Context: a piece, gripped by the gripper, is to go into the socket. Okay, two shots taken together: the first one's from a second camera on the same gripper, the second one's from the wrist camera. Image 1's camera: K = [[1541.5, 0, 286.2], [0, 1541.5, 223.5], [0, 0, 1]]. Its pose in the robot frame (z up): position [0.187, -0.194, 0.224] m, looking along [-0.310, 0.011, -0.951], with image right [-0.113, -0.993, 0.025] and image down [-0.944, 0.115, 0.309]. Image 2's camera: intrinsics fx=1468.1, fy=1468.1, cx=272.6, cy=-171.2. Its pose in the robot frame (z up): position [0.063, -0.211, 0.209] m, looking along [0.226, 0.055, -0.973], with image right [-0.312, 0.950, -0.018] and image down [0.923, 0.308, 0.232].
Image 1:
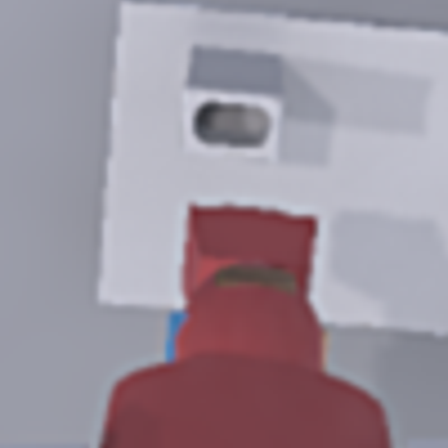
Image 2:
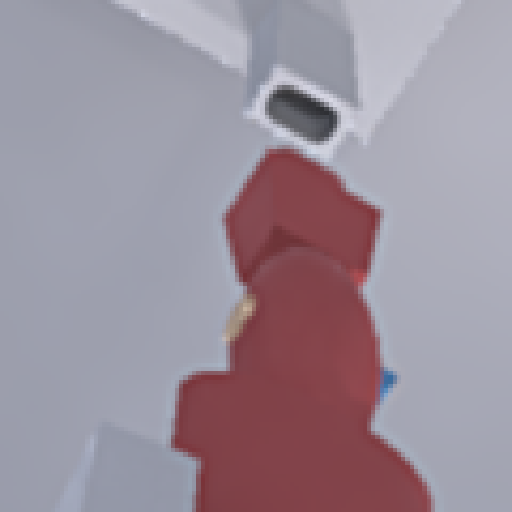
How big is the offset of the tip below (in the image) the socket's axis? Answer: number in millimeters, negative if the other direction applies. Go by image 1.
4.7
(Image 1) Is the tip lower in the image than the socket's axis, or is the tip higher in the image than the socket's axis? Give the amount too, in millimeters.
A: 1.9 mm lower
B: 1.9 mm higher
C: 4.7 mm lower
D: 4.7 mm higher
C
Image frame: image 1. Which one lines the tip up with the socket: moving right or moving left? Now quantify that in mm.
Left, 2.2 mm
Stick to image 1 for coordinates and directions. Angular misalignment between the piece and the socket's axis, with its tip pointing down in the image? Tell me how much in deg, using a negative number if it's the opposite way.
0
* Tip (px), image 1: [249, 228]
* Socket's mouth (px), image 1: [231, 125]
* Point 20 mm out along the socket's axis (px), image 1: [230, 168]
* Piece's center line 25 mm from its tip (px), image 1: [249, 311]
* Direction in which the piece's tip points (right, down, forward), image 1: [-0.02, -0.32, 0.95]
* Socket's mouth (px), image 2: [301, 114]
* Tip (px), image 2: [302, 178]
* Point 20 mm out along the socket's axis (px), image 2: [302, 186]
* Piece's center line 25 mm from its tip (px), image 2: [303, 301]
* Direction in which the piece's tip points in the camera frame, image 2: [0.01, -0.23, 0.97]
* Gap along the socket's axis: 28.2 mm
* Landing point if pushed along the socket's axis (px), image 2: [301, 77]
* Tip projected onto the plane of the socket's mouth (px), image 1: [249, 160]
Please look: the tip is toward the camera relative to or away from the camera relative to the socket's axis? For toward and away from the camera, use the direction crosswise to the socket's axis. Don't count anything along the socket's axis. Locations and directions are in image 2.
Toward
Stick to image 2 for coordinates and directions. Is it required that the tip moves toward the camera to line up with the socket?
No
